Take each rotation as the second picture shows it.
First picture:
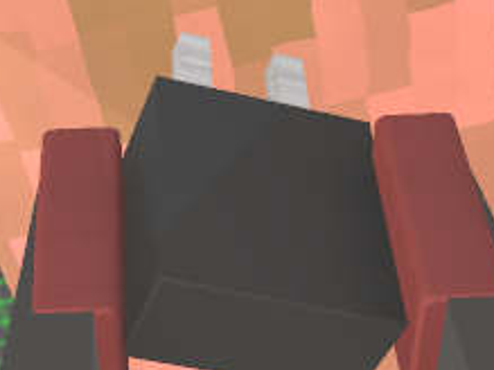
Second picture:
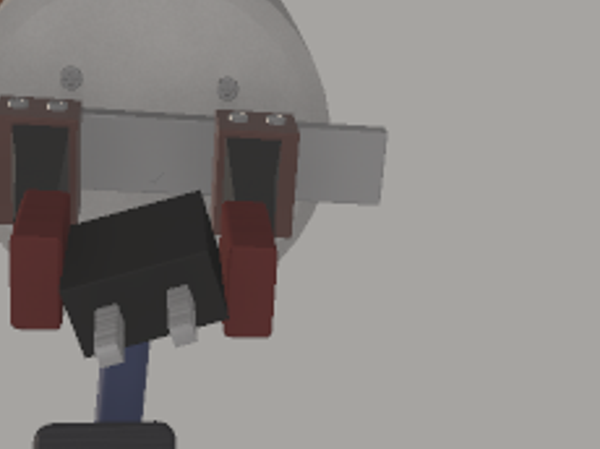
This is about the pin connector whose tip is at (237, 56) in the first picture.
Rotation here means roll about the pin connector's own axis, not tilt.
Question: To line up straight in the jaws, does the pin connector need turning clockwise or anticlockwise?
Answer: Clockwise
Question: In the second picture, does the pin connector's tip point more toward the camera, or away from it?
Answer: Toward
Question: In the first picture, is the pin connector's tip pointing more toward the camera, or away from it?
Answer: Away
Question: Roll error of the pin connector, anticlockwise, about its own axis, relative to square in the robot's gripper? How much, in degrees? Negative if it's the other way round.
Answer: 19
